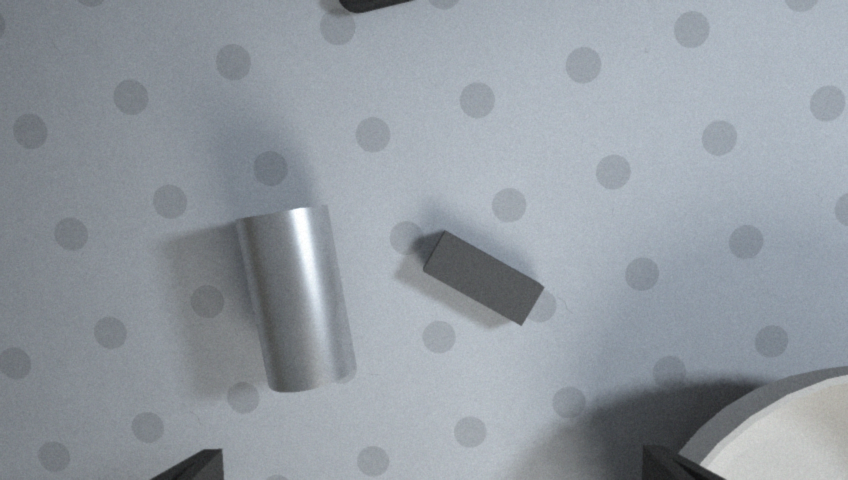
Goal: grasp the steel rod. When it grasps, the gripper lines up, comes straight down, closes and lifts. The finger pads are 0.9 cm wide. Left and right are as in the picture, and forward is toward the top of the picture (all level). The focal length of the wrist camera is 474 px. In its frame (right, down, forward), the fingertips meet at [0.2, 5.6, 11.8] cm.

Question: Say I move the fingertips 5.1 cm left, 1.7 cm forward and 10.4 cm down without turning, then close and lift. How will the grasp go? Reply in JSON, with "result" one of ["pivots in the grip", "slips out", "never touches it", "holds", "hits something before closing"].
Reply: {"result": "holds"}
